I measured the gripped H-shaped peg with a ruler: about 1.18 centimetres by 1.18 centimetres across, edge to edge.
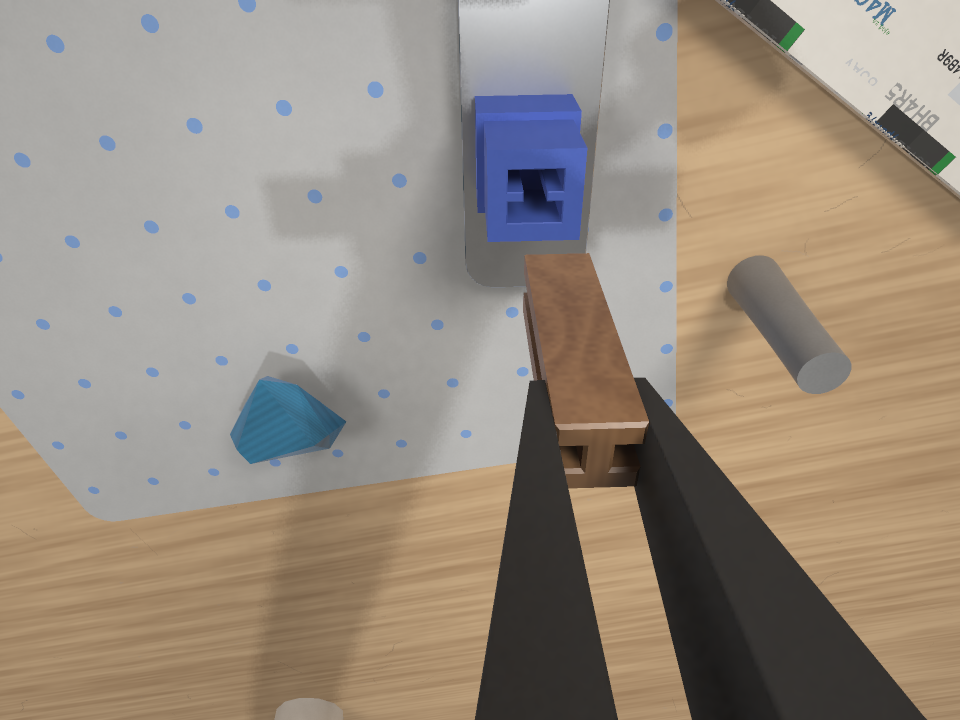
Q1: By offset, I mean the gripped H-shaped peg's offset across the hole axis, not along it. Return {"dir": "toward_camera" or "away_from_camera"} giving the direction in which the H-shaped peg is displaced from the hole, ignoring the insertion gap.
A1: {"dir": "toward_camera"}
